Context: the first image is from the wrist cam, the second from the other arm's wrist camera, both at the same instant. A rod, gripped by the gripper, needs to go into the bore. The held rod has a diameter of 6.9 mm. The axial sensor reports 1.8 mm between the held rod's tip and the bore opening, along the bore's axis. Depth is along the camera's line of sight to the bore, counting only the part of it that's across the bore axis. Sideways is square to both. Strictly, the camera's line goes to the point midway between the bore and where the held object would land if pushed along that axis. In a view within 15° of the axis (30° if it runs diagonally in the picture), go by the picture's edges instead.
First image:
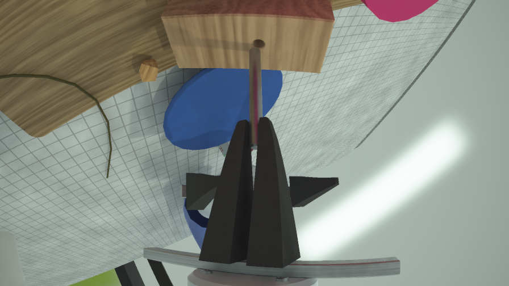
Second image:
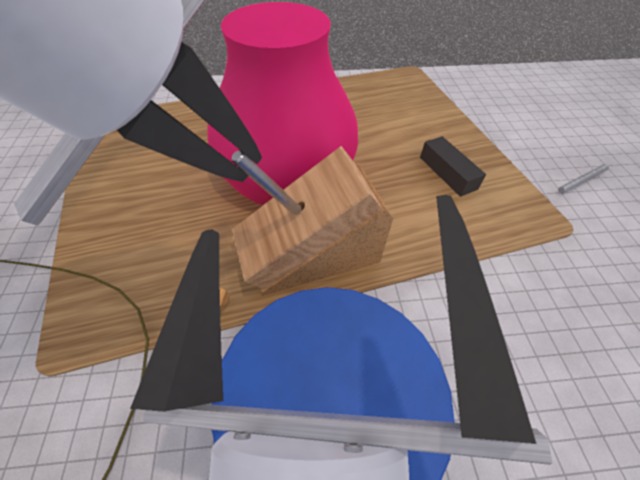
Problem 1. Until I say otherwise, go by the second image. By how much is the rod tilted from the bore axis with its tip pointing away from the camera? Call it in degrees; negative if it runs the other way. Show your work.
Tip at x=297, y=210
50 mm back along its center line: x=250, y=168
If it were straight, that would be at x=243, y=168
The difference has a component of 5.5 px nearer to the camera
At about 1.17 px/mm, that's 5.5 / 1.17 = 4.7 mm
Its back end leans asin(4.7 / 50) = 5° that way, so its tip points further from the camera
Answer: +5
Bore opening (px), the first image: x=258, y=44
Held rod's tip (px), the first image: x=254, y=50
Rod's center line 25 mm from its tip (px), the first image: x=255, y=84
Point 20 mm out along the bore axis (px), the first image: x=256, y=68
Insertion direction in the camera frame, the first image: [0.07, -0.90, 0.43]
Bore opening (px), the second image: x=299, y=206
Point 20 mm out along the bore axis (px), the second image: x=281, y=191
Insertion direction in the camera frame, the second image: [0.52, 0.35, 0.78]
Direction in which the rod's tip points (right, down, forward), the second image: [0.43, 0.34, 0.83]
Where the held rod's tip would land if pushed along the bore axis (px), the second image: x=298, y=212
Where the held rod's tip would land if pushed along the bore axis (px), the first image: x=254, y=48

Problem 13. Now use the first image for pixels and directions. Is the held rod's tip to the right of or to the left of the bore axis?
Left

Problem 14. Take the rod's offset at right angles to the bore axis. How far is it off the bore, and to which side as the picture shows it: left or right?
1.8 mm to the left

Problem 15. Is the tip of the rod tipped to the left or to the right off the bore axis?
Left

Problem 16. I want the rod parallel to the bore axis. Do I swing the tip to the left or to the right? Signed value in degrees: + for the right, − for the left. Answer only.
+5
